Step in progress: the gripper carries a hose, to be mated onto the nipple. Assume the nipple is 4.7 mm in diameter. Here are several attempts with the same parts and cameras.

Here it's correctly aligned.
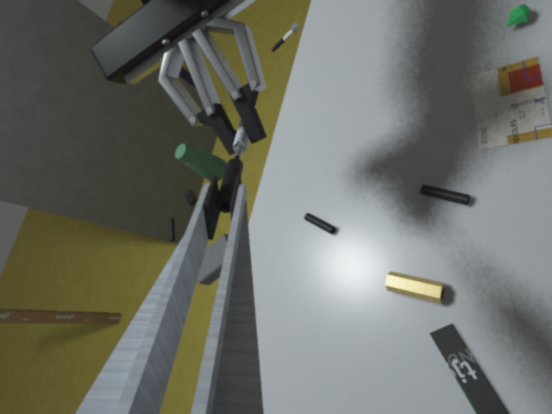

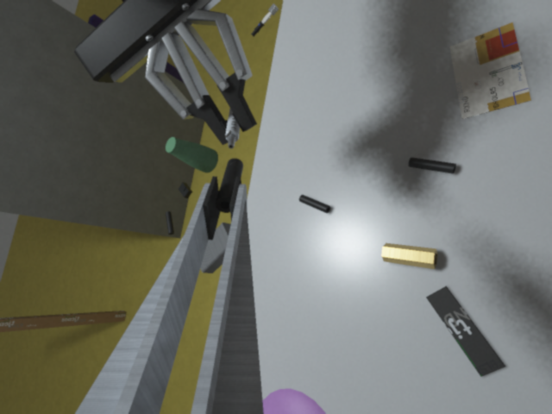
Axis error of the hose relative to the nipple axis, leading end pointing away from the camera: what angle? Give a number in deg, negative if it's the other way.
2
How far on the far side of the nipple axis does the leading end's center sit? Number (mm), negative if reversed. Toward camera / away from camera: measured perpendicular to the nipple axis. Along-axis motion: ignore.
1
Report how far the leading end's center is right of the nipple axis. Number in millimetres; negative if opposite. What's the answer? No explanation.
4
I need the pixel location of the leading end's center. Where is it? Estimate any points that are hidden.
(235, 165)
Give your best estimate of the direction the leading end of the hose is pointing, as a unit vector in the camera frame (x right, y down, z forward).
[0.02, -0.60, 0.80]

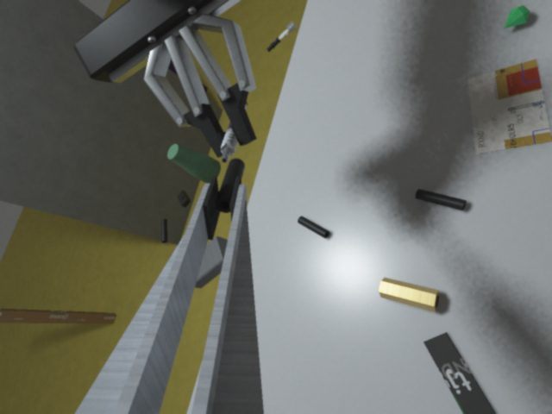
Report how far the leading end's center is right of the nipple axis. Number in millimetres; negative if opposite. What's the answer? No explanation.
8
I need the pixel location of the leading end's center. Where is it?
(236, 165)
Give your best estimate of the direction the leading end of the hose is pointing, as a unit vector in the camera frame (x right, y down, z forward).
[0.05, -0.60, 0.80]

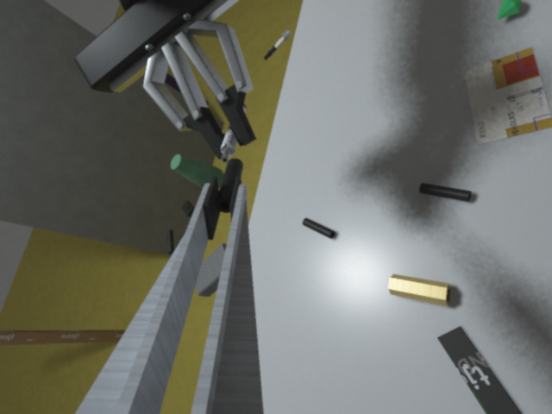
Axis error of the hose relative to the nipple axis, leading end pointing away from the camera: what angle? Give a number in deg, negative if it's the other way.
-2
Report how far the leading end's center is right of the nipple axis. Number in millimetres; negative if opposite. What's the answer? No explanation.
7
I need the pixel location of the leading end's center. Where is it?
(235, 165)
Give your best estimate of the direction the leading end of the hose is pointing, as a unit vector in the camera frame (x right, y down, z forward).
[0.02, -0.60, 0.80]
